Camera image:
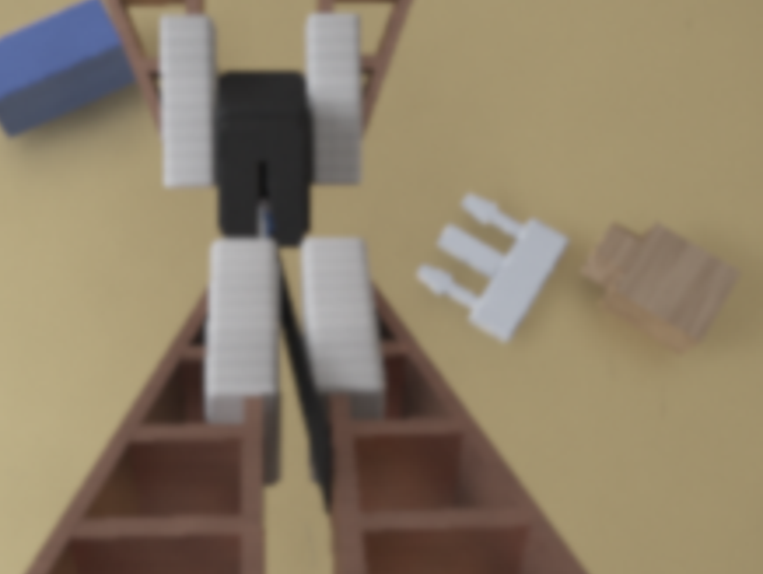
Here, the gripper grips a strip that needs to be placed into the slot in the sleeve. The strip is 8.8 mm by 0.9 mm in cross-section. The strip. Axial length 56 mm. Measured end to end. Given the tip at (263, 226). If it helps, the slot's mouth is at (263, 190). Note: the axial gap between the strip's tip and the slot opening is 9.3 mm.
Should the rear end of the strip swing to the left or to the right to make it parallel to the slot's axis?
Left
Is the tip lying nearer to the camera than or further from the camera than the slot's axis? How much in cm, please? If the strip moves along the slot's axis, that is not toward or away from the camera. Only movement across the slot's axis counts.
Further, 0.16 cm
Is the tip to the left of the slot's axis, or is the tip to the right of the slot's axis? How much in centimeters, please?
Left, 0.01 cm
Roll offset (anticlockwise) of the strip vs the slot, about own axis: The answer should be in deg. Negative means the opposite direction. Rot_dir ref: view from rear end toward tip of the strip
0
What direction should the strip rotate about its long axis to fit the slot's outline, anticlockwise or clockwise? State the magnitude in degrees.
0 degrees
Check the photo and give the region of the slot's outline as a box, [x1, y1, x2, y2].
[258, 161, 269, 218]
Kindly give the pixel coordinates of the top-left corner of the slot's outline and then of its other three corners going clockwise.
(258, 162), (268, 161), (269, 218), (259, 218)
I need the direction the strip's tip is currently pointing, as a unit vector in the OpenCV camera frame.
[-0.15, -0.47, 0.87]
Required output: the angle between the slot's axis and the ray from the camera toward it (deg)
24 degrees
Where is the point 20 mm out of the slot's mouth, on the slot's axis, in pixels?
(264, 251)
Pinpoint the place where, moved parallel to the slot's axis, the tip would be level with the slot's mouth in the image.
(263, 200)
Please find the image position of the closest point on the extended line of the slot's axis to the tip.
(264, 217)
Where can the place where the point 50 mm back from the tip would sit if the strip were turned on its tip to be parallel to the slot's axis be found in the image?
(265, 439)
